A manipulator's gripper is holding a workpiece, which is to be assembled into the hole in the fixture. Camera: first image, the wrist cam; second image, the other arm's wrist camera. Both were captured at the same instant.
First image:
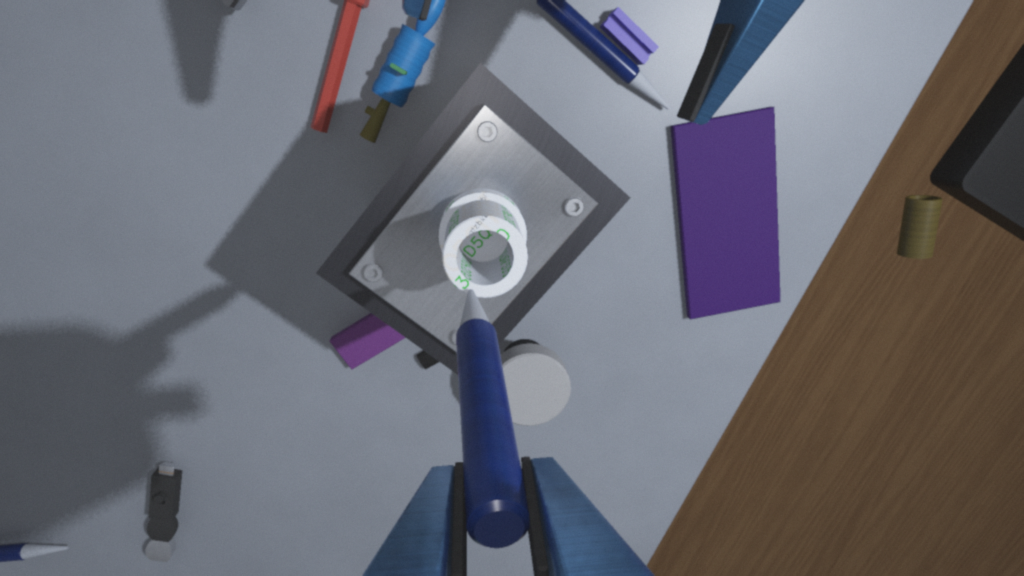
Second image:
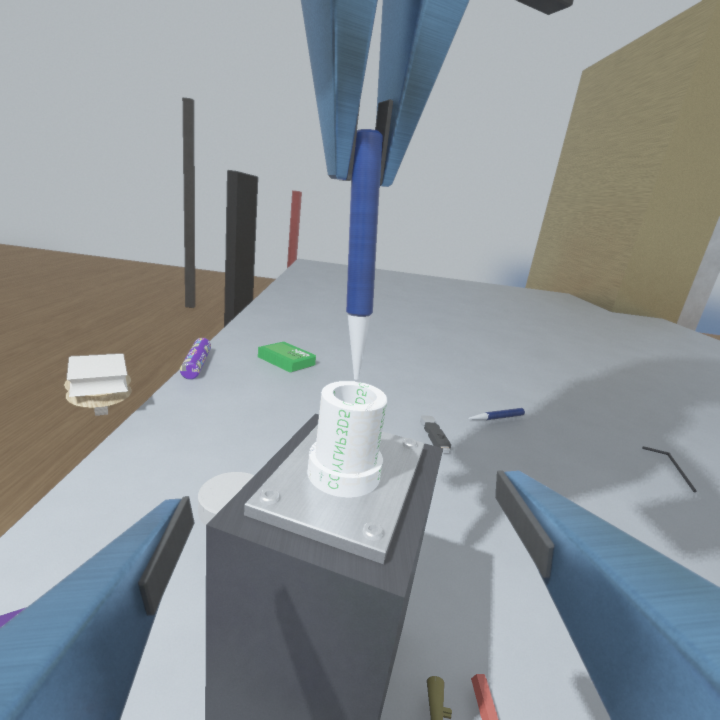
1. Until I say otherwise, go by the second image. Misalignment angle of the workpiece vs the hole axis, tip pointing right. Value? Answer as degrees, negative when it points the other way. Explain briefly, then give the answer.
Tip at [356, 379]
50 mm back along its center line: [363, 231]
If it were straight, that would be at [376, 233]
The difference has a component of 13.4 px left
At about 3.14 px/mm, that's 13.4 / 3.14 = 4.3 mm
Its rear end leans asin(4.3 / 50) = 5° that way, so its tip points right
=> 5
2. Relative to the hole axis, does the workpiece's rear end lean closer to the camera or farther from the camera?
Farther
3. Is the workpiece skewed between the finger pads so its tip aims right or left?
Right
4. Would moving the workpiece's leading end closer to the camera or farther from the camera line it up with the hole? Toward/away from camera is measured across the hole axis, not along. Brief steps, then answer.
The second image: tip at [356, 379], hole at [354, 394]
The first image: tip at [470, 291], hole at [485, 258]
Let g be the gap along the axis, d the offset away from the second image's camera, and s the offset to the right in the second image
s ≈ -0.1 mm
In the second image it looks 5.4 mm out along the axis: 0.91 g + 0.42 d = 5.4
In the first image it looks 8.3 mm out along the axis: 0.27 g + 0.83 d - 0.48 s = 8.3
Solving: g = 1.6 mm, d = 9.4 mm
=> Closer
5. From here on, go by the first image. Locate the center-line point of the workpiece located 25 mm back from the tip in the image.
[476, 339]
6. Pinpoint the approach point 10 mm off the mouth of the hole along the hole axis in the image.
[486, 269]
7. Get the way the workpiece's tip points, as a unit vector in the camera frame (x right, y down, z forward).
[-0.11, -0.42, 0.90]
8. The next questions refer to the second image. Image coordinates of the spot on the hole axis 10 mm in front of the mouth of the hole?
[358, 366]
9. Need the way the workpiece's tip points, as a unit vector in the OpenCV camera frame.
[-0.05, 0.96, 0.27]
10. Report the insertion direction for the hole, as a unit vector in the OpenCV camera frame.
[-0.13, 0.93, 0.34]
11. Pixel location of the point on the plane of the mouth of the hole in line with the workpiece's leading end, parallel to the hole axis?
[355, 383]
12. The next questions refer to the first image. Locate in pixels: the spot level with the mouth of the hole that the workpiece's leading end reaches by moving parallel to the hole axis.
[470, 289]
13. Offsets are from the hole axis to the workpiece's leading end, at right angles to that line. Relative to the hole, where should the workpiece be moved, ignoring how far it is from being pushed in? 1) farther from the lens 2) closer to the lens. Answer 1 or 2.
2
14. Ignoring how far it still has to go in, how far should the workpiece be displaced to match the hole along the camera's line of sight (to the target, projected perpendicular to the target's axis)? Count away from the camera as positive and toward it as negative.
-8.4 mm
